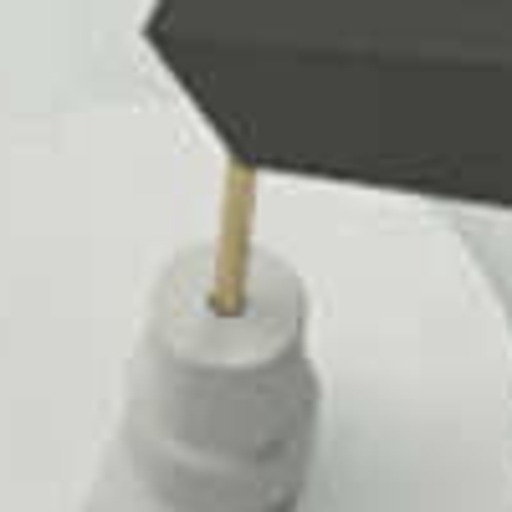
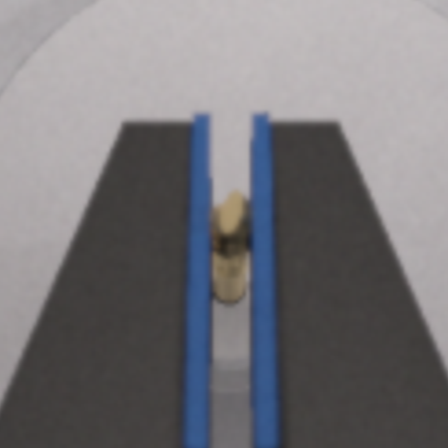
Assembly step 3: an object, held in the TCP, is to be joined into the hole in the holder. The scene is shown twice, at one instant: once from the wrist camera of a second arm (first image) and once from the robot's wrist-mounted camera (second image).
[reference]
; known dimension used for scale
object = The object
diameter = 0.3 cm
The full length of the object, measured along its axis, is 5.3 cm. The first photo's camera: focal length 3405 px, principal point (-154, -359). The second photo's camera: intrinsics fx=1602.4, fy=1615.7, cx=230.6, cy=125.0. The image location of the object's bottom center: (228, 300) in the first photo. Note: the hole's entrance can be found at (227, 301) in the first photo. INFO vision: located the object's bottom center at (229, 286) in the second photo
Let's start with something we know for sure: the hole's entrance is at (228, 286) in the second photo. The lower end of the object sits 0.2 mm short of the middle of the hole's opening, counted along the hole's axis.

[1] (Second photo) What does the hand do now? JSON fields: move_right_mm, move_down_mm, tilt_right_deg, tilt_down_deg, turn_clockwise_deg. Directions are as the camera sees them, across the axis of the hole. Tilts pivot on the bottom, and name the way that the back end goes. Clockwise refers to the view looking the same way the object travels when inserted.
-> {"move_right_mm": -0.1, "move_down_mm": 0.0, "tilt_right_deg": 0, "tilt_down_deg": -1, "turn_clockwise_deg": 0}
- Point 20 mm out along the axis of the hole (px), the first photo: (238, 172)
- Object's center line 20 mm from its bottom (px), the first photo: (241, 171)
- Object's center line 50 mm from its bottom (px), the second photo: (231, 218)
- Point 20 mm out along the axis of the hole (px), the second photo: (228, 262)
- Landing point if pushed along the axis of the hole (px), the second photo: (229, 286)
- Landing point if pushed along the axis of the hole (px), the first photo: (228, 301)
